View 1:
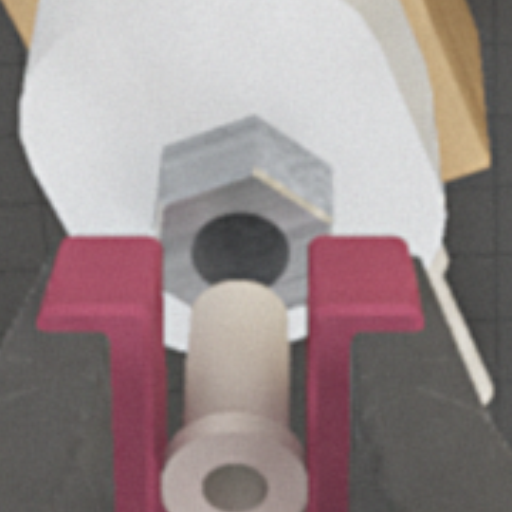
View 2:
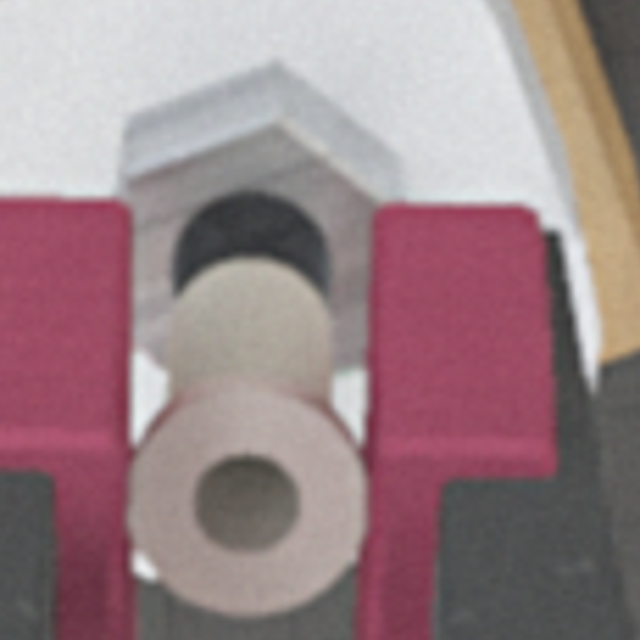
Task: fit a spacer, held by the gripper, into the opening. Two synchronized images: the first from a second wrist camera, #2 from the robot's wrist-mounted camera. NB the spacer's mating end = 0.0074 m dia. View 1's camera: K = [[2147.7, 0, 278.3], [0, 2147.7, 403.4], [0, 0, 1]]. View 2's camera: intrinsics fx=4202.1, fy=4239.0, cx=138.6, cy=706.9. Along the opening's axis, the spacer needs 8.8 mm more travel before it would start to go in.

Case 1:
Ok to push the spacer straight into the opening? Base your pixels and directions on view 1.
Yes. It's lined up and straight, so slide it straight in.
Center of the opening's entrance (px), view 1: (240, 253)
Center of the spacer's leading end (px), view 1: (238, 321)
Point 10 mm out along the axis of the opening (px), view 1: (238, 331)
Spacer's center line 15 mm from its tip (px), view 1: (235, 452)
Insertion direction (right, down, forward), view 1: [0.00, -0.63, 0.78]
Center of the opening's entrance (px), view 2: (251, 269)
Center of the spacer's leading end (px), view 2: (250, 337)
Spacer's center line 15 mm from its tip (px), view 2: (247, 468)
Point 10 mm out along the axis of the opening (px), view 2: (249, 347)
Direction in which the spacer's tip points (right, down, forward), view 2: [0.03, -0.44, 0.90]
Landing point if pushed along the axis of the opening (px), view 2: (251, 269)
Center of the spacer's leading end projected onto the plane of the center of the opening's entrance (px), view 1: (240, 253)
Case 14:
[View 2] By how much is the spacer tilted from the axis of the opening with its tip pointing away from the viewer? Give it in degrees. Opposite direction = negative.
0
